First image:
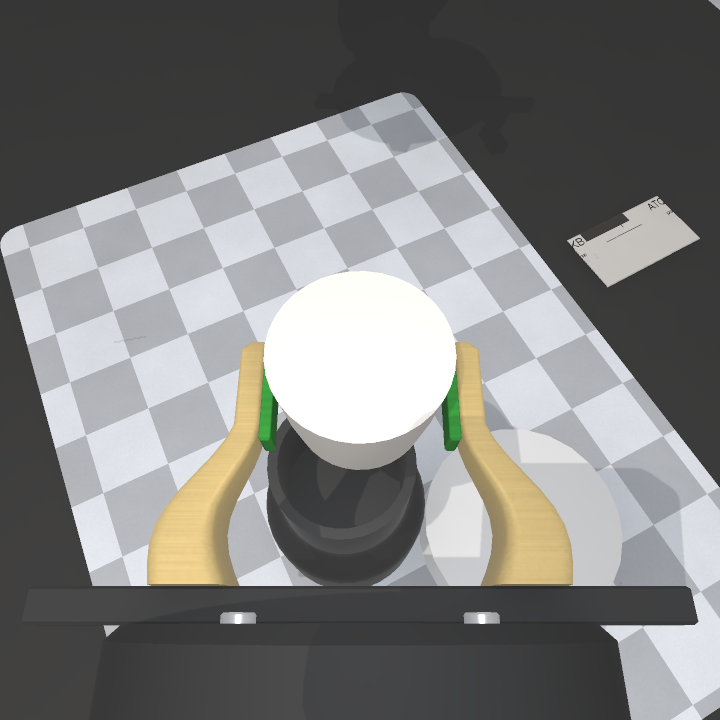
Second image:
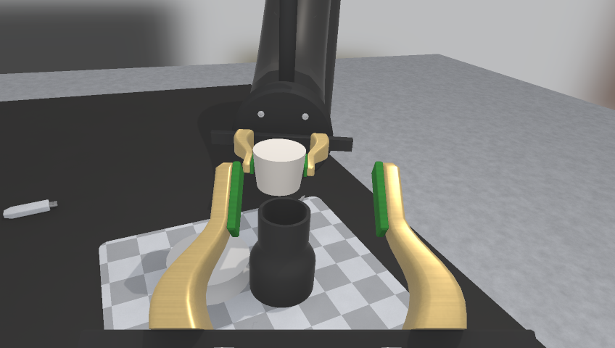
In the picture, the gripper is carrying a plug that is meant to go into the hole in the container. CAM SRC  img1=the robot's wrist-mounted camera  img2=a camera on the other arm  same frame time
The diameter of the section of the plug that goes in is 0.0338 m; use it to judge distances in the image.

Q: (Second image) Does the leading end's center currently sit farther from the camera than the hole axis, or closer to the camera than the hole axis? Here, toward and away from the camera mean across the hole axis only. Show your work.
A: The second image: leading end at (278, 184), hole at (284, 211)
The first image: leading end at (359, 404), hole at (342, 461)
Let g be the gap along the axis, d the offset away from the second image's camera, and s the offset to the right in the second image
s ≈ -5.0 mm
In the second image it looks 18.8 mm out along the axis: 0.82 g + 0.57 d + 0.01 s = 18.8
In the first image it looks 12.4 mm out along the axis: 0.27 g - 0.96 d + 0.08 s = 12.4
Solving: g = 27.0 mm, d = -5.7 mm
Answer: closer
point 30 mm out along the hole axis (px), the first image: (338, 424)
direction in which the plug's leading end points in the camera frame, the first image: [0.00, 0.44, 0.90]
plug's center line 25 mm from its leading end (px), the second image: (279, 152)
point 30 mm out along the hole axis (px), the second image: (285, 176)
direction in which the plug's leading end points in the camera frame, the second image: [-0.06, 0.87, 0.49]
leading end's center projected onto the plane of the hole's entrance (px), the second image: (277, 215)
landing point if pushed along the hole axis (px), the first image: (359, 440)
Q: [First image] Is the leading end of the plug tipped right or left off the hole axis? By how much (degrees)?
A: 0°
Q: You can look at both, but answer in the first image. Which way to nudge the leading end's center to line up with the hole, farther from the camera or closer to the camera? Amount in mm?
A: closer, 5.6 mm
